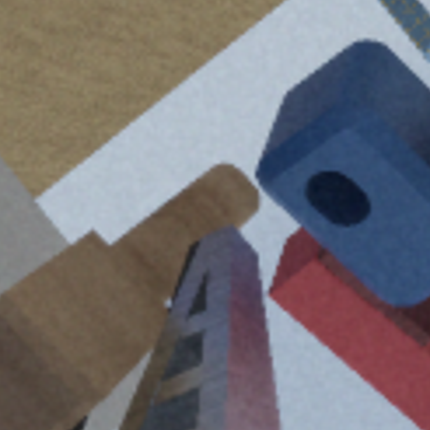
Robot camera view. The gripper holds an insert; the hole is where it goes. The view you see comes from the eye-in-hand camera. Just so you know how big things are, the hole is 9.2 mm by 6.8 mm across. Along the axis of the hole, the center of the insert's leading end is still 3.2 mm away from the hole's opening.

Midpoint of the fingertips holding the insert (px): (159, 278)
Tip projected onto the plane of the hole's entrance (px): (238, 177)
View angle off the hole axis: 36°
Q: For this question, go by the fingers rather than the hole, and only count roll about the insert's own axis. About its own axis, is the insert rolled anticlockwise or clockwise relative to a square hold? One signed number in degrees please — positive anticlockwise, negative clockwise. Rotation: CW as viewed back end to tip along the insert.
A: +15
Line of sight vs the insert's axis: 22°
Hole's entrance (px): (337, 198)
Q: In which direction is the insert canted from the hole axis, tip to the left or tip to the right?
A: Right
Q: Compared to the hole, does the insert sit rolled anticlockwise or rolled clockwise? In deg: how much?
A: Anticlockwise, 4°
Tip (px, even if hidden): (232, 191)
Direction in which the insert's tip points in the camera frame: [0.06, -0.15, 0.99]
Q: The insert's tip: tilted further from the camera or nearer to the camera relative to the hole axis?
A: Further
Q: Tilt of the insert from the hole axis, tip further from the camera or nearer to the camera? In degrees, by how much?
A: Further, 18°
